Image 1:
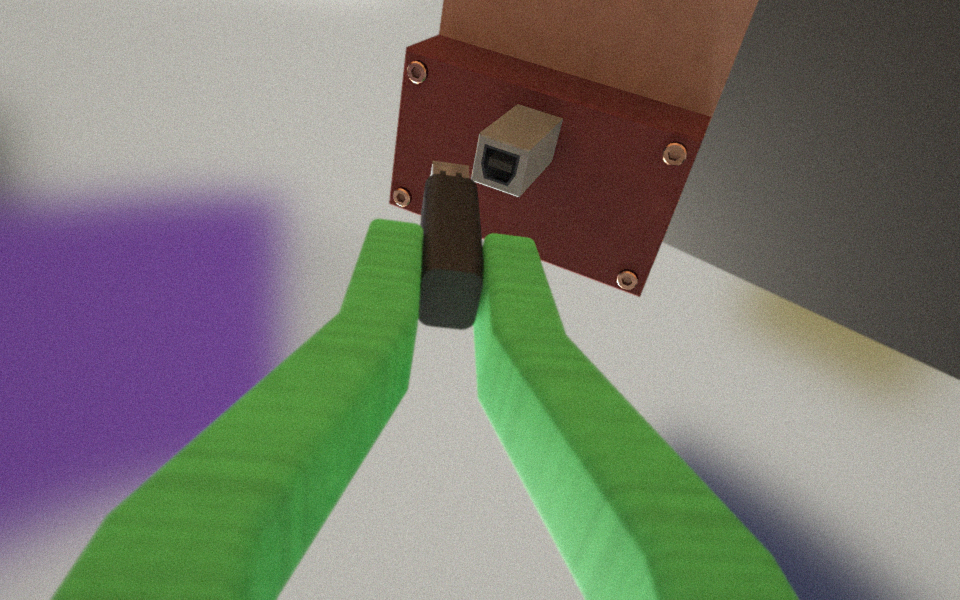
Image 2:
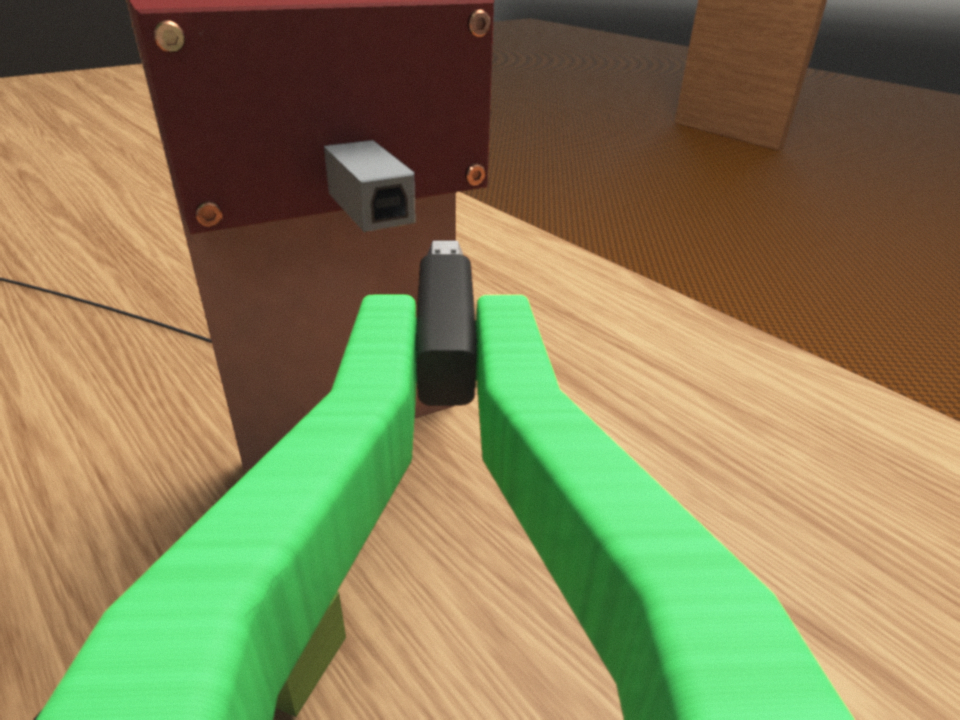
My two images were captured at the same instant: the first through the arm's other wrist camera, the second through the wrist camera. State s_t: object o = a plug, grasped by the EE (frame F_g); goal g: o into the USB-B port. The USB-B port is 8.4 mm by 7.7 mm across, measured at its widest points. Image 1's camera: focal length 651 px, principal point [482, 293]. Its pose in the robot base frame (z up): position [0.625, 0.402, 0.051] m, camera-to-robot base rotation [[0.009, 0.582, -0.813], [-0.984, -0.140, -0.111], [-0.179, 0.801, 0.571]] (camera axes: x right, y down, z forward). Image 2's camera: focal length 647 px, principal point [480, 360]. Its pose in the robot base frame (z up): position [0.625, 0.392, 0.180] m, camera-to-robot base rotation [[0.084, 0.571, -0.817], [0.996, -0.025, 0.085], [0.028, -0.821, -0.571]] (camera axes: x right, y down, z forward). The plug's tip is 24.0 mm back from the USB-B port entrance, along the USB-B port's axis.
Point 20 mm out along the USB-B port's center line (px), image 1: [468, 194]
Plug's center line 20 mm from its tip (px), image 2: [445, 299]
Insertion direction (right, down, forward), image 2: [-0.47, -0.52, 0.72]
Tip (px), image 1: [448, 177]
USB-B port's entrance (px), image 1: [499, 166]

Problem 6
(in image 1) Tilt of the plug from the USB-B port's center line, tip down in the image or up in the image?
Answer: Up
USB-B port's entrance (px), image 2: [389, 203]

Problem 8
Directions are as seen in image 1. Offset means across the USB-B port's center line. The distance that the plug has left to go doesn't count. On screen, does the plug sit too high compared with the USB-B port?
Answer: Yes
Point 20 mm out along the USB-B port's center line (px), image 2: [421, 233]
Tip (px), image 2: [445, 255]
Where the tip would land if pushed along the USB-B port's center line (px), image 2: [405, 217]

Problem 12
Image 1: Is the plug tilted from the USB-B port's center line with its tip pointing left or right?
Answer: Left

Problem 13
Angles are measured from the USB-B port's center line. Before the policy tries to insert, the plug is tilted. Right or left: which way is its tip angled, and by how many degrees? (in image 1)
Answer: Left, 25 degrees
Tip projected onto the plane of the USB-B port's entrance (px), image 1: [487, 145]
